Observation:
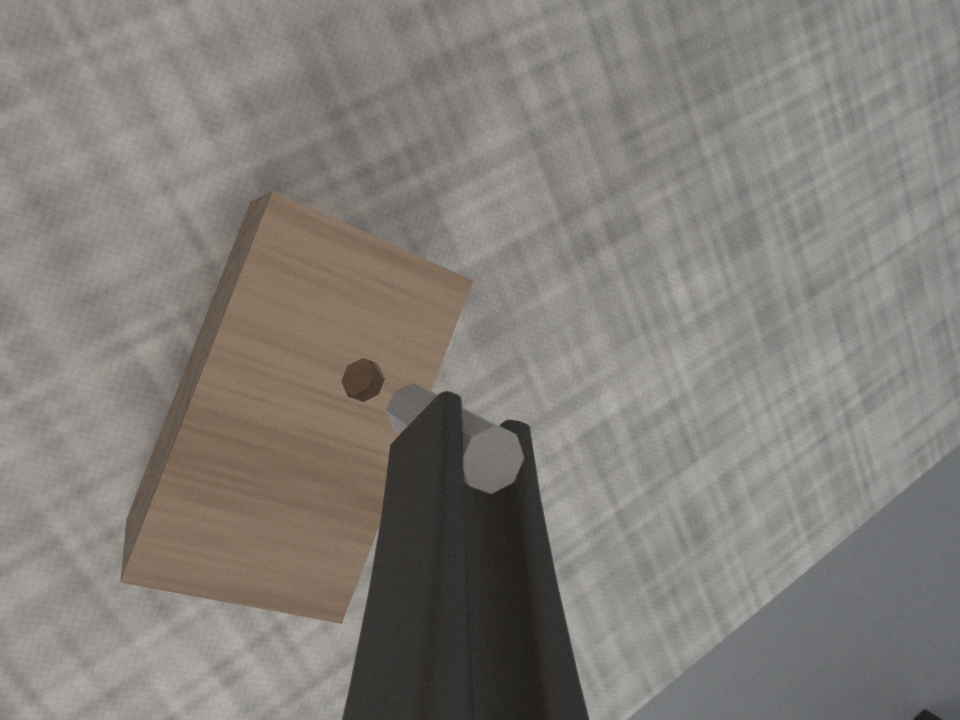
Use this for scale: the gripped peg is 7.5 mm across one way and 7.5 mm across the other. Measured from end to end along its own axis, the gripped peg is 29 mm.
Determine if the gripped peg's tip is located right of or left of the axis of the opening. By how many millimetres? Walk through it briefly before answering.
Tip at (411, 409), opening at (363, 380)
Gap along the axis ≈ 42.6 mm
Pushed straight in, it lands at (344, 367)
Its miss has a component of 18.5 px left
Scale that way ≈ 4.76 px/mm
Offset = 18.5 / 4.76 = 3.9 mm
=> left, 3.9 mm
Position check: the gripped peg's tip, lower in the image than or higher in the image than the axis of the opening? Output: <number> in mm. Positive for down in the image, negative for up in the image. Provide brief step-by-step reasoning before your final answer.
Tip at (411, 409), opening at (363, 380)
Gap along the axis ≈ 42.6 mm
Pushed straight in, it lands at (344, 367)
Its miss has a component of 13.5 px up in the image
Scale that way ≈ 4.77 px/mm
Offset = 13.5 / 4.77 = 2.8 mm
=> -2.8
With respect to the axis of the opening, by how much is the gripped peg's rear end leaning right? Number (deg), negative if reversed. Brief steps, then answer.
Tip at (411, 409)
20 mm back along its center line: (462, 440)
If it were straight, that would be at (462, 440)
The difference has a component of 0.0 px left
At about 7.28 px/mm, that's 0.0 / 7.28 = 0.0 mm
Its rear end leans asin(0.0 / 20) = 0° that way
=> 0
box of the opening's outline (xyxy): [342, 358, 384, 401]
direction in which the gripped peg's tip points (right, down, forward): [-0.41, -0.14, 0.90]
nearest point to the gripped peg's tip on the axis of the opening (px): (435, 425)
